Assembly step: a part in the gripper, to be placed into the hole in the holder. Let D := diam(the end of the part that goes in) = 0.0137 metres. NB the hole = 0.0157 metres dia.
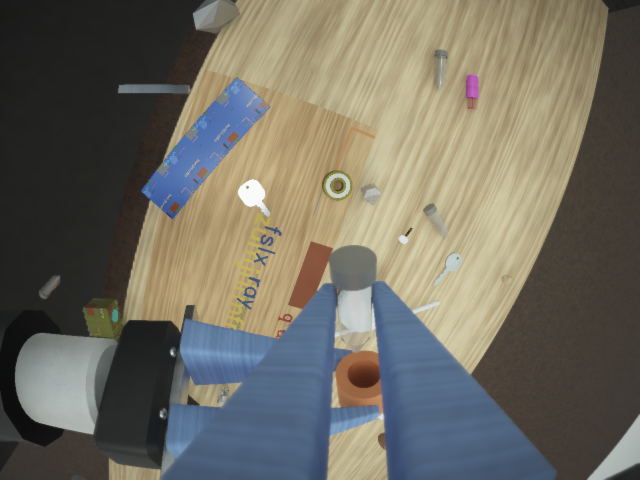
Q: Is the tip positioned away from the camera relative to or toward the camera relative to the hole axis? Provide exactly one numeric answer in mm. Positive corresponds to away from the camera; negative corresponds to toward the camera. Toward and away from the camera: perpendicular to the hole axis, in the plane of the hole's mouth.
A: 5
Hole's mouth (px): (364, 373)
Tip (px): (356, 349)
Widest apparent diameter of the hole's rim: 34 px
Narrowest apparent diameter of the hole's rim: 28 px
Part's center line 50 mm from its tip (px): (352, 261)
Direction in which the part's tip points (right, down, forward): [0.09, 0.82, 0.57]
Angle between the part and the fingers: 74.4 deg
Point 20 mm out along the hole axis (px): (364, 350)
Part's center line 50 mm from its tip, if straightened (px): (353, 265)
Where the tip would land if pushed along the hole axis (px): (356, 365)
